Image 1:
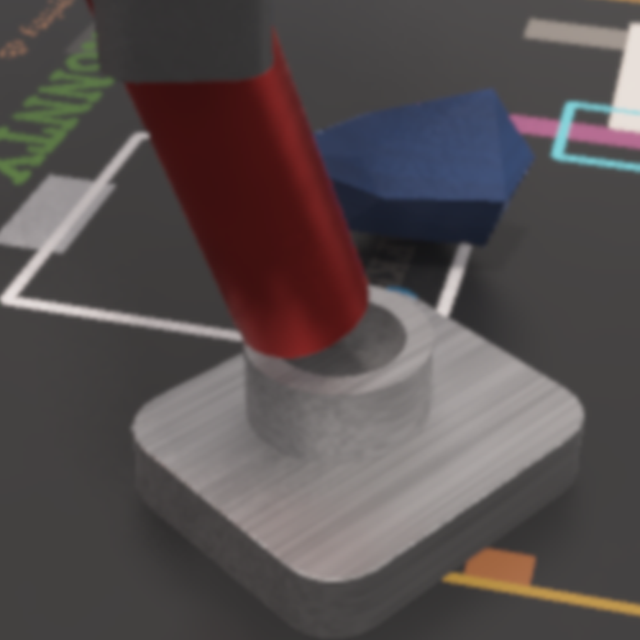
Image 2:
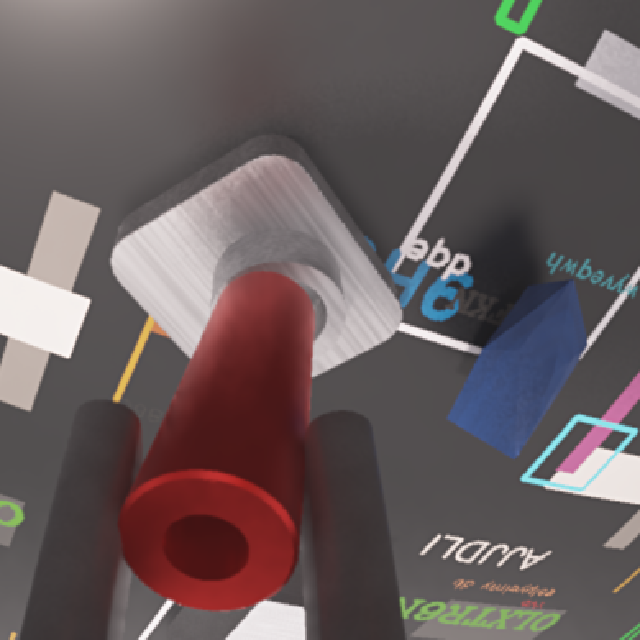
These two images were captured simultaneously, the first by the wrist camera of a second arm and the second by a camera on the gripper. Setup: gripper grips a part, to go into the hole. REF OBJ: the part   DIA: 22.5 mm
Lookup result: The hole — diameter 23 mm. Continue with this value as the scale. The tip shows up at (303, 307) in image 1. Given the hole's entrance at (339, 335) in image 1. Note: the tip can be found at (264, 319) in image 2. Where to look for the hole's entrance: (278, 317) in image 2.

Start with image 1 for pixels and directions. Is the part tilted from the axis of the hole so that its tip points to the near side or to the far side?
Far side
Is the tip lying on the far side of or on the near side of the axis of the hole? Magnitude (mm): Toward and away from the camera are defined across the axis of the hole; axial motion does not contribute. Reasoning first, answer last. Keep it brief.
Image 1: tip at (303, 307), hole at (339, 335)
Image 2: tip at (264, 319), hole at (278, 317)
Let g be the gap along the axis, d the offset away from image 1's camera, and s the offset to the right in image 1
s ≈ -5.9 mm
In image 1 it looks 4.6 mm out along the axis: 0.81 g + 0.59 d + 0.01 s = 4.6
In image 2 it looks -3.1 mm across the axis (right is positive): 0.98 d - 0.19 s = -3.1
Solving: g = 8.9 mm, d = -4.3 mm
Answer: Near side, 4.3 mm
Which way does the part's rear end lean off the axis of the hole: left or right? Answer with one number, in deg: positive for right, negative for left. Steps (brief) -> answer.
Tip at (303, 307)
30 mm back along its center line: (245, 168)
If it were straight, that would be at (302, 146)
The difference has a component of 56.2 px left
At about 6.65 px/mm, that's 56.2 / 6.65 = 8.5 mm
Its rear end leans asin(8.5 / 30) = 16° that way, so its tip points right
Answer: -16
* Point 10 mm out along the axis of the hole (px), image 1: (339, 286)
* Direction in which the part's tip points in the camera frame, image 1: [0.22, 0.73, 0.64]
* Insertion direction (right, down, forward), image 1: [-0.05, 0.85, 0.53]
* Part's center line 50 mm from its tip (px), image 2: (237, 426)
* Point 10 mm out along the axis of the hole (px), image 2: (279, 344)
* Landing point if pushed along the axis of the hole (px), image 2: (263, 296)
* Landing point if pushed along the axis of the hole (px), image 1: (303, 350)
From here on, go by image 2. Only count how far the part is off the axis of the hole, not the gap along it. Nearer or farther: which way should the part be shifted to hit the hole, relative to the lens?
Farther
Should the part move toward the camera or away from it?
away
